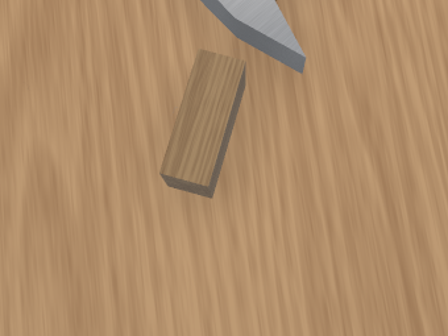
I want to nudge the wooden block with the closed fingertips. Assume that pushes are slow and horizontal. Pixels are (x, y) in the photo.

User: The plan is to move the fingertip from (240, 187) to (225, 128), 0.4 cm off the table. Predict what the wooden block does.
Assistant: It slides, and turns counterclockwise by about 10° (seen from above).
